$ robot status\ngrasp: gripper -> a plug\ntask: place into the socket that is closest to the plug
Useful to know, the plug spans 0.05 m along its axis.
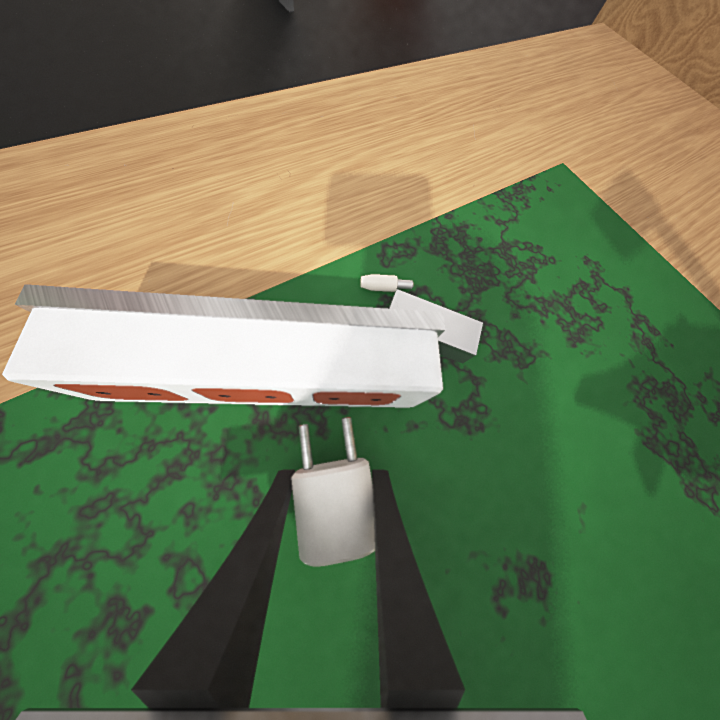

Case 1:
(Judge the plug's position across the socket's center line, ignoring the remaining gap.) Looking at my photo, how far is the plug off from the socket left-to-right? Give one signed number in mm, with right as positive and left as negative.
-13.4 mm
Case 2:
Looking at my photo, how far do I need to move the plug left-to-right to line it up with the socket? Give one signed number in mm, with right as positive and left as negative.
+13.4 mm
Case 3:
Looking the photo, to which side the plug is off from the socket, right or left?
Left
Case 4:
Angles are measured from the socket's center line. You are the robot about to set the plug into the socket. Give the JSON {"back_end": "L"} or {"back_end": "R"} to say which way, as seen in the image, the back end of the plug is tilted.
{"back_end": "R"}
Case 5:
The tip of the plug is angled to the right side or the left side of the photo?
It is angled to the left side.
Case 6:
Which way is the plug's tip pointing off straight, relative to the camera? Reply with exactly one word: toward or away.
toward
